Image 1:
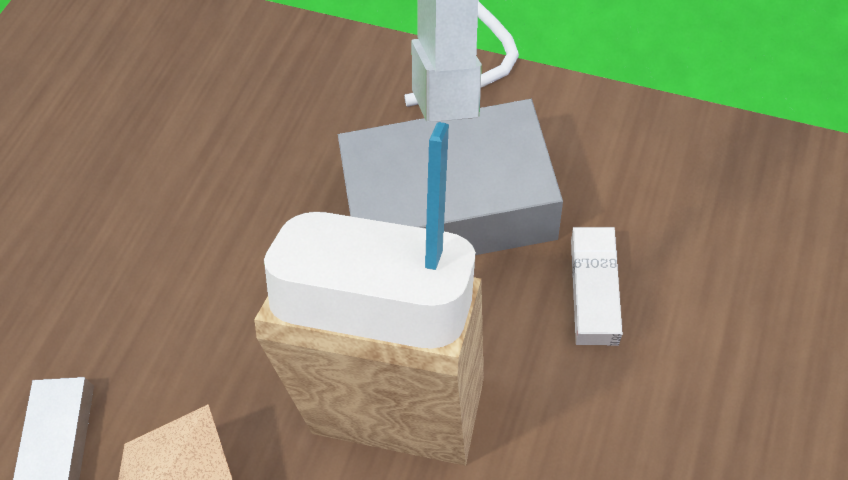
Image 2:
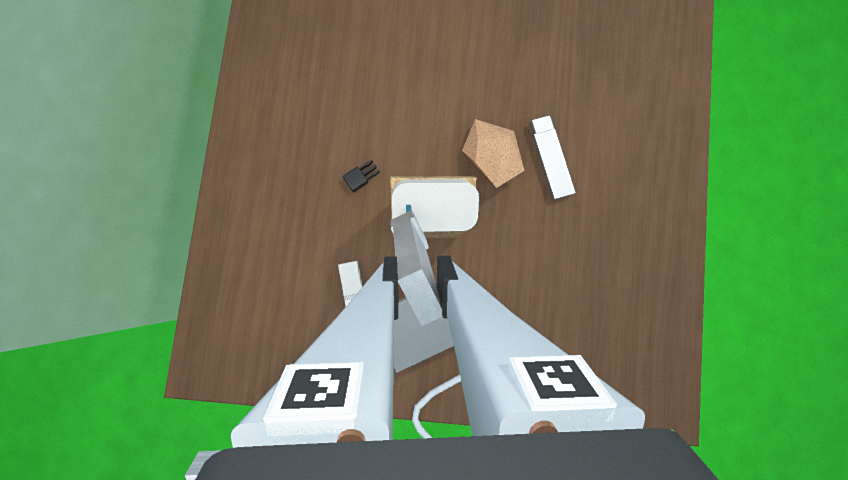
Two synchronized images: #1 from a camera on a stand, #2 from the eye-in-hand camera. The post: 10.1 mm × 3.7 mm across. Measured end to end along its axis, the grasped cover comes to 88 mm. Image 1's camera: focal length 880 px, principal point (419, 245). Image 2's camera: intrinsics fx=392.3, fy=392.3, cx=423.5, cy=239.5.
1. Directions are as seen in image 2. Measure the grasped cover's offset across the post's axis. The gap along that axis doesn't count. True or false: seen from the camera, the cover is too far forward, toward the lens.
True

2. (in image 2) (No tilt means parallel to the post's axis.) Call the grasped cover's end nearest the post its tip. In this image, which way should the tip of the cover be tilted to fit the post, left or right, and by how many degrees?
Right, 2 degrees

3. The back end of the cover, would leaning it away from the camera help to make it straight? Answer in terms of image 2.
No

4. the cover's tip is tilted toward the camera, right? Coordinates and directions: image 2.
yes

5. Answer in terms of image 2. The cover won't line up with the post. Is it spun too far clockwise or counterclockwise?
It's spun 25° too far counterclockwise.

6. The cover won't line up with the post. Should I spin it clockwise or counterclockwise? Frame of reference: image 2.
Spin it 25° clockwise.

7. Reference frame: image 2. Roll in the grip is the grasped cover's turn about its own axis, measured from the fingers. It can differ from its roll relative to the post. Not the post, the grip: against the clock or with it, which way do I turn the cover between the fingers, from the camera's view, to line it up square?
with

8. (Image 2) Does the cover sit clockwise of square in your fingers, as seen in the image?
No

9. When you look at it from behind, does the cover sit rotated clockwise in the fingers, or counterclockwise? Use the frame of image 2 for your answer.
counterclockwise

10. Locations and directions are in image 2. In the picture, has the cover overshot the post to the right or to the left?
It has overshot to the left.
